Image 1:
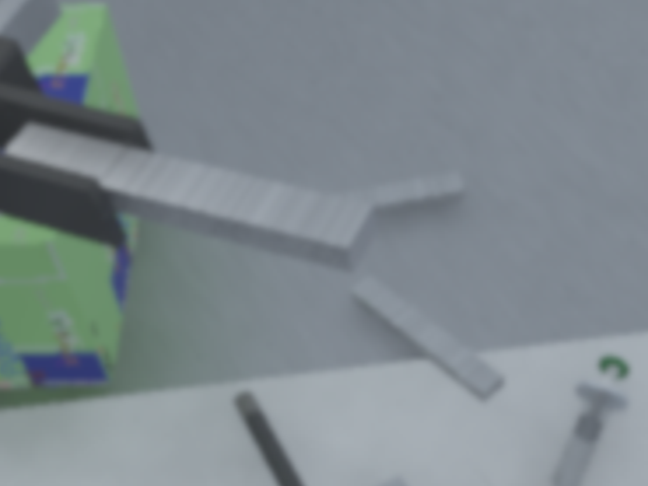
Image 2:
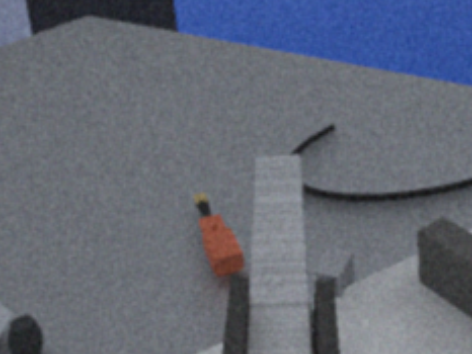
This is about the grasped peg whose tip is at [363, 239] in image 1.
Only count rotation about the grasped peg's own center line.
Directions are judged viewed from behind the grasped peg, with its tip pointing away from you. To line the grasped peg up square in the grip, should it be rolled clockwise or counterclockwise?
Clockwise
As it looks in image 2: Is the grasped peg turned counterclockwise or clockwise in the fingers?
Counterclockwise
